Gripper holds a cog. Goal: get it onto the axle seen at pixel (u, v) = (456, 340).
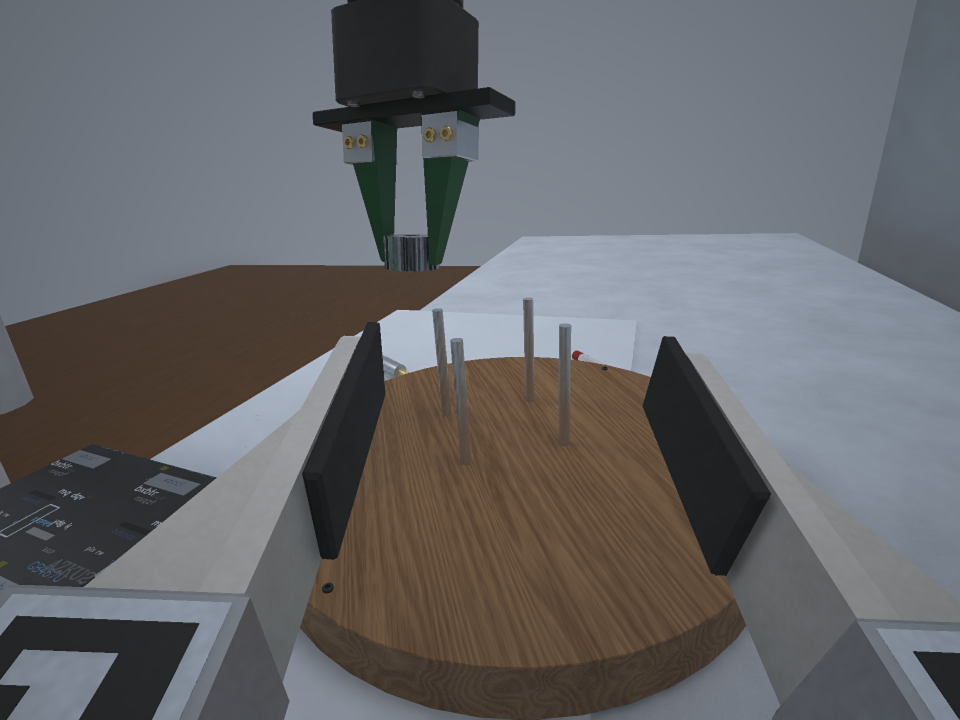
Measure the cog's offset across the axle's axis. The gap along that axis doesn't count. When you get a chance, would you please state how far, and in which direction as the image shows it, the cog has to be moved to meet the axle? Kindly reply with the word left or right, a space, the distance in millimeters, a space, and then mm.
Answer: right 17.3 mm
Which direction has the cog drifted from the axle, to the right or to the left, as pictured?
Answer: It has drifted to the left.
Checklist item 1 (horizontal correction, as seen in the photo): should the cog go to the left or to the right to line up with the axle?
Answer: Right
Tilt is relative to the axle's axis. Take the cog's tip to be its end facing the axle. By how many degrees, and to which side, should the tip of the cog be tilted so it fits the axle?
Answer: 4° to the right
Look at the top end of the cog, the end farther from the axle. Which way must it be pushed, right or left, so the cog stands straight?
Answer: Left
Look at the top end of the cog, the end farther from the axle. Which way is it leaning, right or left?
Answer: Right
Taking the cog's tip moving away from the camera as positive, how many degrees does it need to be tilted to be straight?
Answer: 4°
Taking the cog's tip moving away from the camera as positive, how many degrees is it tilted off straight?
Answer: -4°
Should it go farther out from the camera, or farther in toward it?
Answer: Farther in toward the camera, 23.3 mm.
